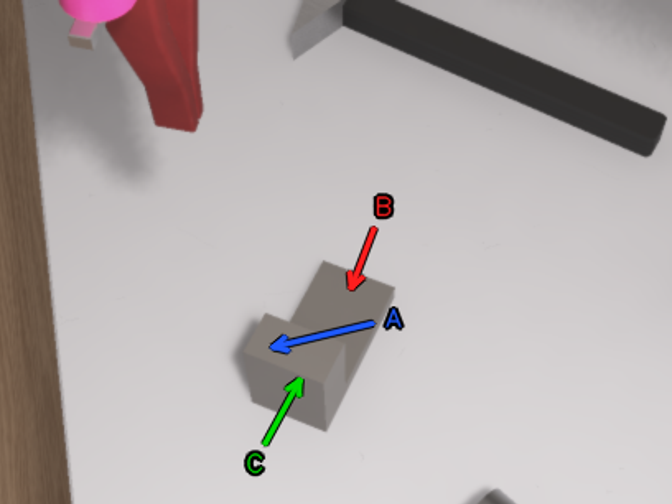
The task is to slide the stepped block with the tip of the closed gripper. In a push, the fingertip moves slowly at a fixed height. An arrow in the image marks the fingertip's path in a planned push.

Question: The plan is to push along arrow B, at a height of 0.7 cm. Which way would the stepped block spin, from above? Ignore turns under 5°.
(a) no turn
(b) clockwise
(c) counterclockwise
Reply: a
